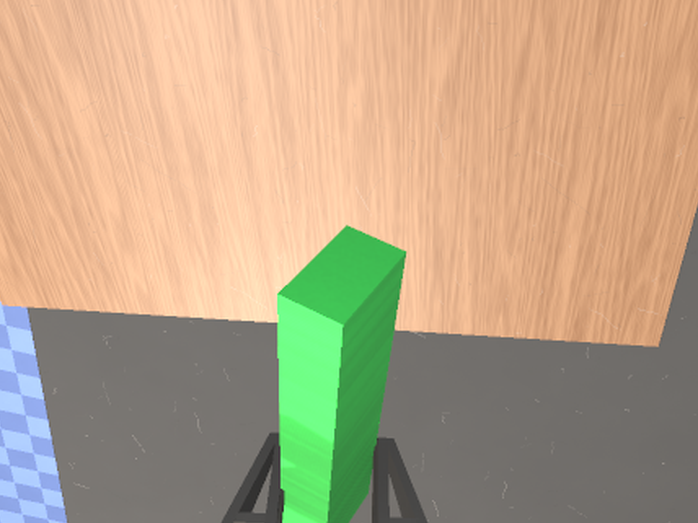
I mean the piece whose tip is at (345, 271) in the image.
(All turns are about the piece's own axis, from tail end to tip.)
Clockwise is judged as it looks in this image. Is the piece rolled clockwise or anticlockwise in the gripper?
clockwise
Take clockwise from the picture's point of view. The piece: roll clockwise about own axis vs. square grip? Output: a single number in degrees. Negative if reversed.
+29
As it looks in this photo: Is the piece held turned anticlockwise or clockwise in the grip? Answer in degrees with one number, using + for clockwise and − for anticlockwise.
+29
